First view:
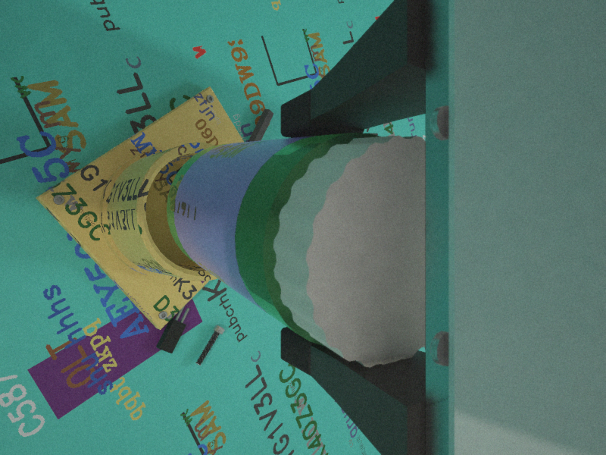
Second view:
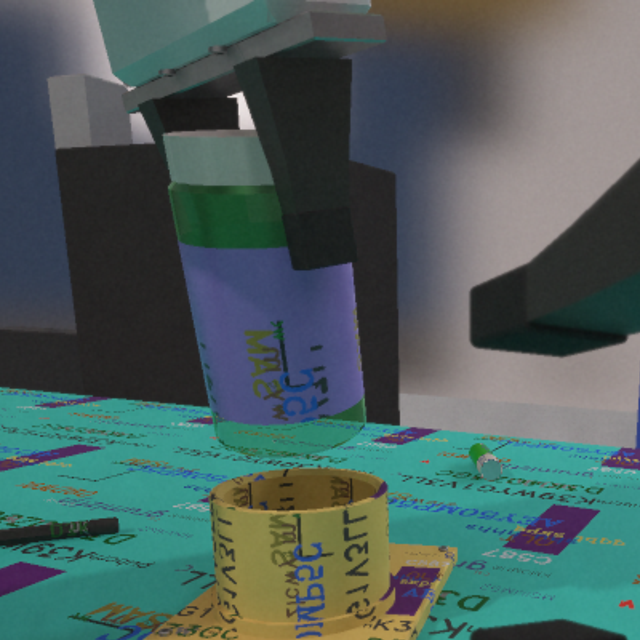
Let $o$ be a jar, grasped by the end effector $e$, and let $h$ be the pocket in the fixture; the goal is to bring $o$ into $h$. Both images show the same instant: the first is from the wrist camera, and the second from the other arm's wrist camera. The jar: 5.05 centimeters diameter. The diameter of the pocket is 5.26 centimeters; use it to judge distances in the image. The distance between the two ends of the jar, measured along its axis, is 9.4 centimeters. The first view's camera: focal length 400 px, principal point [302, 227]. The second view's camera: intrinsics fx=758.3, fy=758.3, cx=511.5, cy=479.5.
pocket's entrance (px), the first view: [206, 212]
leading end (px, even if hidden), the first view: [229, 208]
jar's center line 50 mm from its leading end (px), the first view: [294, 225]
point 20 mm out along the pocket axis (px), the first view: [231, 210]
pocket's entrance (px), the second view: [301, 487]
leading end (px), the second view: [293, 429]
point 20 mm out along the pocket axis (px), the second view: [298, 432]
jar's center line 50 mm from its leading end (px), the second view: [272, 284]
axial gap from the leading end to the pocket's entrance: 21 mm
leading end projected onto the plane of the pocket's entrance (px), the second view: [296, 487]
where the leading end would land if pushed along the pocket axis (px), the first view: [204, 210]

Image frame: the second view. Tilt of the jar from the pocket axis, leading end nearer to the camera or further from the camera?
further

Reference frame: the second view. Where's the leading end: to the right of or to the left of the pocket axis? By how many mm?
left, 2 mm

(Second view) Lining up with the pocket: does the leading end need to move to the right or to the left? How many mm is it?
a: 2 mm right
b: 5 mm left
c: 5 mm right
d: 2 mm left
a

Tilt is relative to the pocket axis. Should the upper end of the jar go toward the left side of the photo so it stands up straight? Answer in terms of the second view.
No

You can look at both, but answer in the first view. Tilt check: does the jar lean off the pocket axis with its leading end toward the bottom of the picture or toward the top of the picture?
up

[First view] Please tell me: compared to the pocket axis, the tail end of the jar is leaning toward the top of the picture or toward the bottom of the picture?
down
